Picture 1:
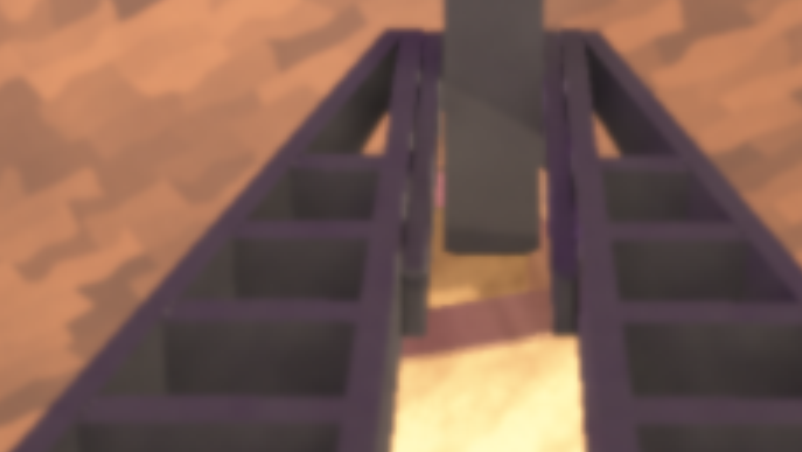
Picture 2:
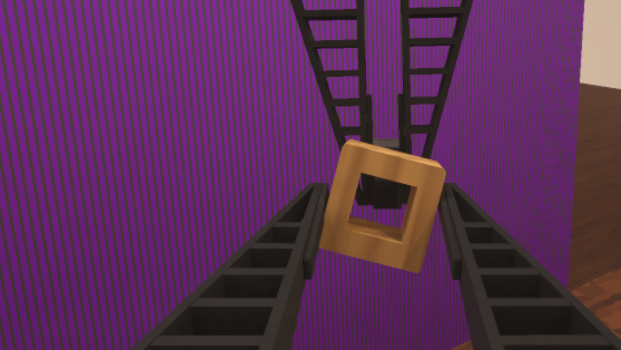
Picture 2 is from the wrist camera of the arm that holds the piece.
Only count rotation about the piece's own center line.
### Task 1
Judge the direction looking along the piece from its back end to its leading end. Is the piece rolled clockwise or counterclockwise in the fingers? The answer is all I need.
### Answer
clockwise

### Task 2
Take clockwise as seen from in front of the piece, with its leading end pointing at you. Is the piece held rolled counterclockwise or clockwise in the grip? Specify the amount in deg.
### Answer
14° counterclockwise

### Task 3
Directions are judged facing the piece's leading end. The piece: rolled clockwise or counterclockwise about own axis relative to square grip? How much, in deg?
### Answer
14° counterclockwise

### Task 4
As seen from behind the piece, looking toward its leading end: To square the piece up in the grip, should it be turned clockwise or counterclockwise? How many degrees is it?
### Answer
14° counterclockwise
